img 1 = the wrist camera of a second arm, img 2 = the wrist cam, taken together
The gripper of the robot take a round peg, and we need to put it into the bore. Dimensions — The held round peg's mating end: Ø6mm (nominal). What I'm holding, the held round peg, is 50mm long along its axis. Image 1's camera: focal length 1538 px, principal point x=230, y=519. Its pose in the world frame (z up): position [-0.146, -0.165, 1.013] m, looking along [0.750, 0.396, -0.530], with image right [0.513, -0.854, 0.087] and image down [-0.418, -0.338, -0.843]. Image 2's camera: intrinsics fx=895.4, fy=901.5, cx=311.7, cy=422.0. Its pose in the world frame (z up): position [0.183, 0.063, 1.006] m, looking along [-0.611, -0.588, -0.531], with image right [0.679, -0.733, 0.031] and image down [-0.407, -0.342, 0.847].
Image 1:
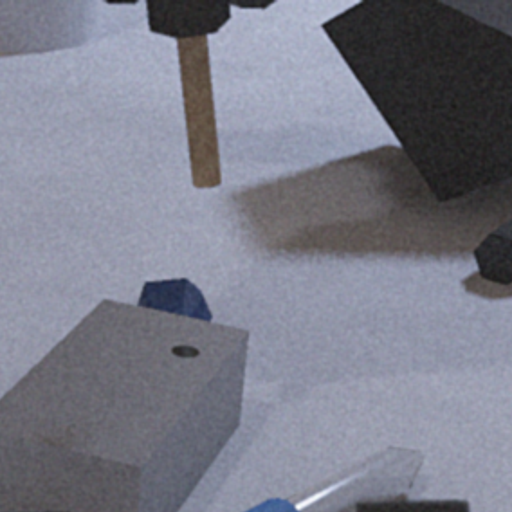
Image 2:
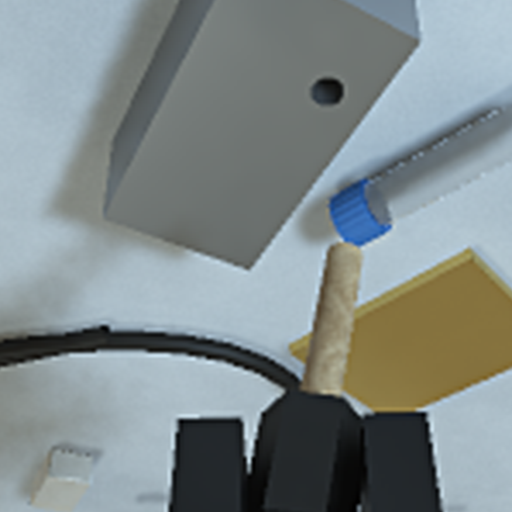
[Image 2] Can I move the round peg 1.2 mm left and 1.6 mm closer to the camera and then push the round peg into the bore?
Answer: No. Tilt the round peg's tail end 10.5° right, pivoting on its leading end. Then make that move, and push it straight in.
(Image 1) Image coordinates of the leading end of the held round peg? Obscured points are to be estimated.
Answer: x=207, y=182
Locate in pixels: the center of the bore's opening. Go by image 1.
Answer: x=185, y=351
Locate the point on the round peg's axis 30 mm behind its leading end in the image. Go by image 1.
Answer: x=191, y=32
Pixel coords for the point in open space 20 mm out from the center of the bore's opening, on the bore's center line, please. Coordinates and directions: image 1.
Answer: x=192, y=264
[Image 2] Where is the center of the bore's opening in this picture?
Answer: x=327, y=92
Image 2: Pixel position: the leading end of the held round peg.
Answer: x=345, y=255
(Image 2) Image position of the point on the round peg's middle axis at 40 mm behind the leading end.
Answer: x=306, y=472
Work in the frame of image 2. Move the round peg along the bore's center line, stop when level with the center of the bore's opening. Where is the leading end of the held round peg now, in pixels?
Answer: x=334, y=99
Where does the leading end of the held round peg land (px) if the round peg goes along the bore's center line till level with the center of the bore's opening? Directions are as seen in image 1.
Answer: x=193, y=354
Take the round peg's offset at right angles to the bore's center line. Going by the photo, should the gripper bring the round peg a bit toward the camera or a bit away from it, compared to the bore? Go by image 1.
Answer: A bit away from the camera, 1.2 mm.
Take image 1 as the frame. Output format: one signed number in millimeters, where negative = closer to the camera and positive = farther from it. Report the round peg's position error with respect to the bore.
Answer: -1.2
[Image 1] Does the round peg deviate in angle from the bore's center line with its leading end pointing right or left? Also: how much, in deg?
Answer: Right, 10.3°
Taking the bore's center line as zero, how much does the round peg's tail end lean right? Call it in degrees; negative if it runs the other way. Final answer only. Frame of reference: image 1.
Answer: -10.3
